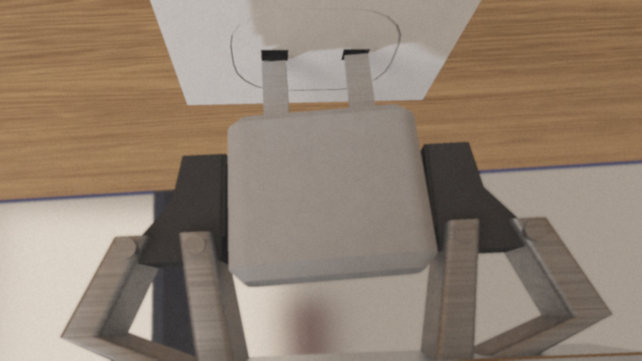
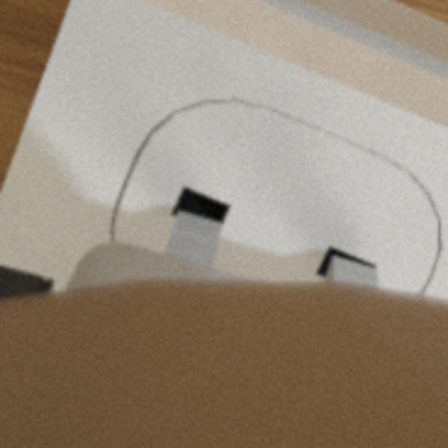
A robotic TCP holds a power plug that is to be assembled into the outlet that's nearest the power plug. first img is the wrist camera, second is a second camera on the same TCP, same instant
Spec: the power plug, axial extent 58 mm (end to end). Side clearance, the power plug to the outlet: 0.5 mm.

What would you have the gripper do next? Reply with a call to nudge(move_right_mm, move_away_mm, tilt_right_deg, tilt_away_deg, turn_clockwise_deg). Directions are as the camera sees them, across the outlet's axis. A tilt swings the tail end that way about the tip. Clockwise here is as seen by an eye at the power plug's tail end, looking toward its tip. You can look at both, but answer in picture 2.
nudge(-0.2, -0.3, 0, 0, 7)
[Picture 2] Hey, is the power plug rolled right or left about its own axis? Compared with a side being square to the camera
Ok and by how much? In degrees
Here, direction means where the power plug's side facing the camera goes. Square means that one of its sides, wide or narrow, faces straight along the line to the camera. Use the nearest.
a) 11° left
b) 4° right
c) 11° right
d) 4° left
c
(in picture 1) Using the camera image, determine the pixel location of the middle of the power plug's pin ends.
[315, 60]
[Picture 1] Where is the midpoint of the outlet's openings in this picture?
[315, 55]
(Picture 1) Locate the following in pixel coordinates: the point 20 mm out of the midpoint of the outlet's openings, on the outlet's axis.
[321, 120]
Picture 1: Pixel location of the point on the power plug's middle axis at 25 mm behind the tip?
[322, 145]
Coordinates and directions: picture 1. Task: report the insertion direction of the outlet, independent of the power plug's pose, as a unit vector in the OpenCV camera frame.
[-0.08, -0.93, 0.35]
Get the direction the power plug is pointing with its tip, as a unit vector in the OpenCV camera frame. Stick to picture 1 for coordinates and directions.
[-0.08, -0.93, 0.35]
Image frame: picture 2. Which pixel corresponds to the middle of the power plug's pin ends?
[274, 250]
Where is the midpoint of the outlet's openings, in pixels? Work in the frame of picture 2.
[273, 240]
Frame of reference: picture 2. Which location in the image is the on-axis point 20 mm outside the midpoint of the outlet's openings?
[264, 329]
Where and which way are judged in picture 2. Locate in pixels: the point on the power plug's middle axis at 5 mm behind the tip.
[271, 270]
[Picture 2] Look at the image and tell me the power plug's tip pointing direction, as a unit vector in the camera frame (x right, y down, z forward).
[0.07, -0.25, 0.97]
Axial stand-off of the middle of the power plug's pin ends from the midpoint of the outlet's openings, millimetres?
2 mm
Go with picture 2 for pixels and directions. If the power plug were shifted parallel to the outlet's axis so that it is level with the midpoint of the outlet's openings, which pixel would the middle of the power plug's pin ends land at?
[274, 242]
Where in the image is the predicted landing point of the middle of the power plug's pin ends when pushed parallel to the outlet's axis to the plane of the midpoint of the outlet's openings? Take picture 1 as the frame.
[314, 54]
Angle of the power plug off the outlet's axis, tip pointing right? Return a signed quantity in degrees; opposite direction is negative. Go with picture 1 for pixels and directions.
0
